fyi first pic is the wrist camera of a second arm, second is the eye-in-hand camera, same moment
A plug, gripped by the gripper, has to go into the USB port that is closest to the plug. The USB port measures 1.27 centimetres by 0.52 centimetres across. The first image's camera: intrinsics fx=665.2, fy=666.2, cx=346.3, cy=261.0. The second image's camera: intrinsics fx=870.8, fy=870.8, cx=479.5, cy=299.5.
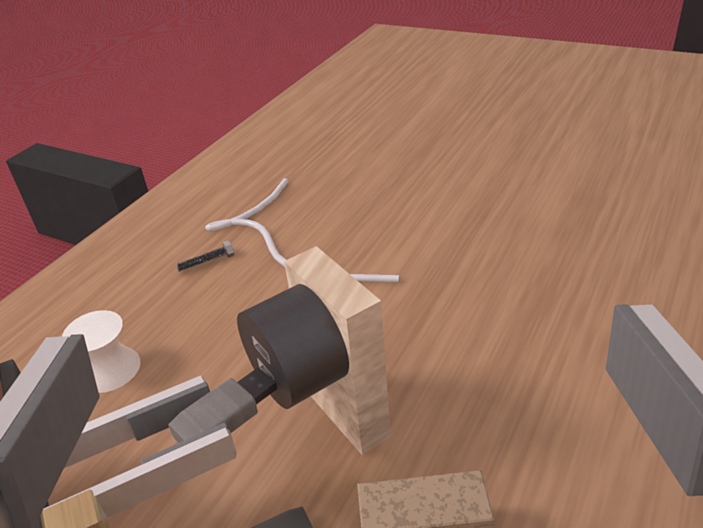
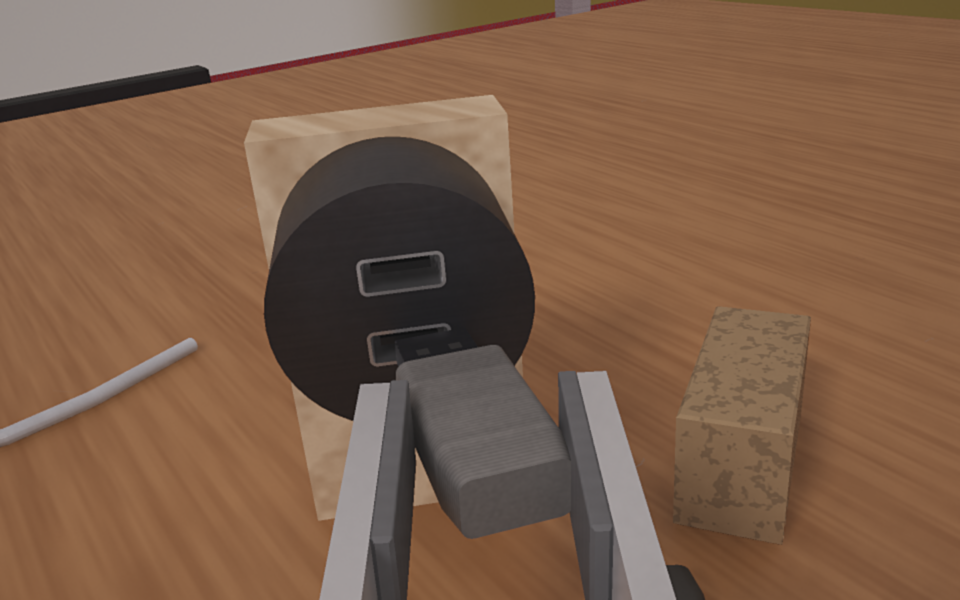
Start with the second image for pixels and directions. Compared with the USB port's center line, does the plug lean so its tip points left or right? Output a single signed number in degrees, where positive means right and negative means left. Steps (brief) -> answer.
Tip at (431, 345)
30 mm back along its center line: (487, 444)
If it were straight, that would be at (452, 450)
The difference has a component of 35.4 px right
At about 7.46 px/mm, that's 35.4 / 7.46 = 4.7 mm
Its rear end leans asin(4.7 / 30) = 9° that way, so its tip points left
Final answer: -9

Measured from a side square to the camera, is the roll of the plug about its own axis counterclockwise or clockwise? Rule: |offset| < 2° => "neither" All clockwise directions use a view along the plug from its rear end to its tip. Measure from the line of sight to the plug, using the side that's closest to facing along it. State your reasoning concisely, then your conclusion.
Across its tip, its midline runs from (395, 351) to (465, 338)
Square to the camera, that would run from (399, 363) to (462, 327)
So it's rolled about 22° clockwise
Final answer: Clockwise

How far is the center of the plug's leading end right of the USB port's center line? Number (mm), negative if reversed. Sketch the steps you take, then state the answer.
Tip at (431, 345), USB port at (410, 344)
Gap along the axis ≈ 1.1 mm
Pushed straight in, it lands at (430, 342)
Its miss has a component of 20.2 px right
Scale that way ≈ 6.07 px/mm
Offset = 20.2 / 6.07 = 3.3 mm
Final answer: 3.3

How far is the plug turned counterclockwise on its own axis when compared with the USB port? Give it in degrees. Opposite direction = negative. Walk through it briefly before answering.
Across its tip, its midline runs from (395, 351) to (465, 338)
Matched to the USB port, that would run from (395, 352) to (465, 337)
So it's rolled about 1° clockwise
Final answer: -1
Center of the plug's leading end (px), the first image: (267, 377)
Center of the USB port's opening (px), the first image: (266, 371)
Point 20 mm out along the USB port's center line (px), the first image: (222, 395)
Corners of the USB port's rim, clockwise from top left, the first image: (257, 358), (272, 376), (274, 385), (259, 367)
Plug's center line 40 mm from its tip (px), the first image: (185, 437)
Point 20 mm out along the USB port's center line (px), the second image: (420, 409)
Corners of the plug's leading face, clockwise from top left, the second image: (394, 339), (465, 326), (466, 350), (396, 363)
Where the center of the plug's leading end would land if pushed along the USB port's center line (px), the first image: (270, 376)

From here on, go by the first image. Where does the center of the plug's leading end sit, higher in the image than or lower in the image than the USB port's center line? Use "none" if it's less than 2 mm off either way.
Lower

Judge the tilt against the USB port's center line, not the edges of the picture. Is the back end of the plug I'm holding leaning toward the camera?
Yes.

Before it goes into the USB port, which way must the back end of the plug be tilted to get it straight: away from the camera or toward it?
The back end must be tilted 6° away from the camera.
